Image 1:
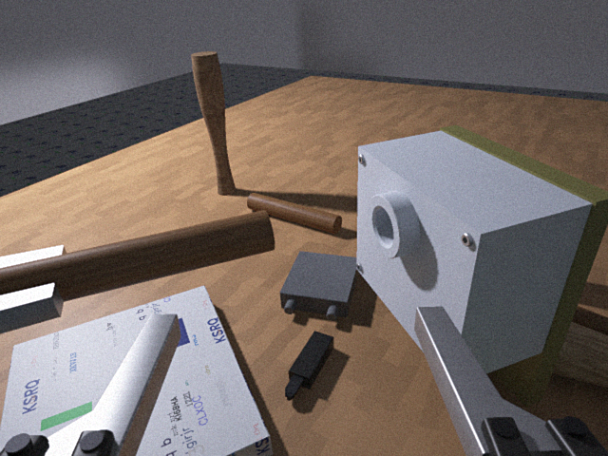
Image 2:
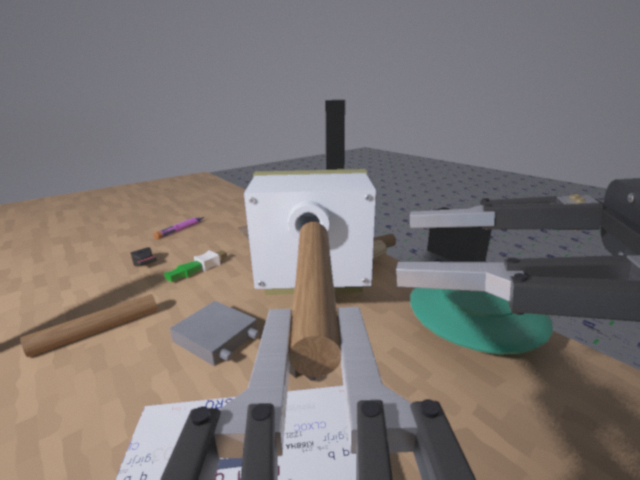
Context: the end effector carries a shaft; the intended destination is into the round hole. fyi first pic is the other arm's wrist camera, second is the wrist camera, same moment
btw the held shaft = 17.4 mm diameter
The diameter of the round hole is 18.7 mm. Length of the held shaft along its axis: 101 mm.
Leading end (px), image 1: [268, 230]
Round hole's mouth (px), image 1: [382, 227]
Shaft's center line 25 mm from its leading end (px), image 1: [209, 244]
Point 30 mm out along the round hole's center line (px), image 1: [324, 241]
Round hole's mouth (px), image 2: [308, 224]
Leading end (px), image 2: [313, 235]
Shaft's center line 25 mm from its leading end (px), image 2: [314, 254]
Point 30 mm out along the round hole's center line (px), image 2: [308, 241]
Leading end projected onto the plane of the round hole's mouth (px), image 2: [313, 205]
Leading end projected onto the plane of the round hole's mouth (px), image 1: [388, 202]

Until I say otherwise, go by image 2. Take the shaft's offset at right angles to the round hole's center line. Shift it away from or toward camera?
Away

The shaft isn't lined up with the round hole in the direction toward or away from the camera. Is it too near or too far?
Too near
